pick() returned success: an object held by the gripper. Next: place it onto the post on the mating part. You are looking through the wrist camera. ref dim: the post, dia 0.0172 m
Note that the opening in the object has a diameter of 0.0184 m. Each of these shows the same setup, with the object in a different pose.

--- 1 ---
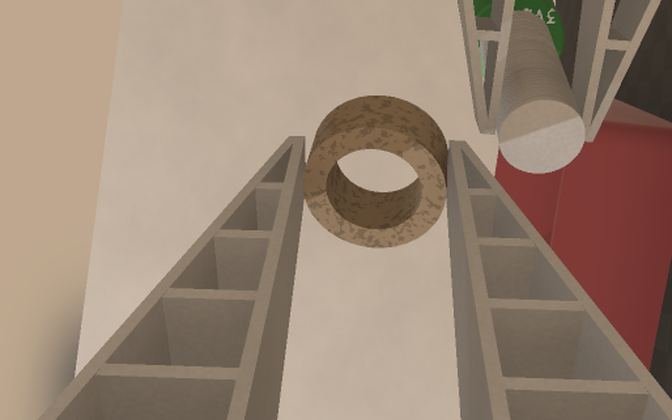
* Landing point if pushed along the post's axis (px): (380, 149)

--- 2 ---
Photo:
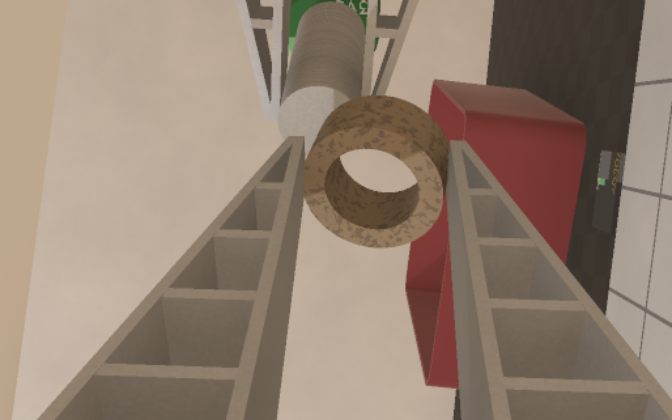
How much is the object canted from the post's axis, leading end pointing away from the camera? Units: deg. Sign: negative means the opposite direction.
-1
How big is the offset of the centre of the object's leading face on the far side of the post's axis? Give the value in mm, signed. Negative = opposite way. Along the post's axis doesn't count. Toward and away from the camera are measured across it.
2
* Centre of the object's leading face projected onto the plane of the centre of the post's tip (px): (383, 135)
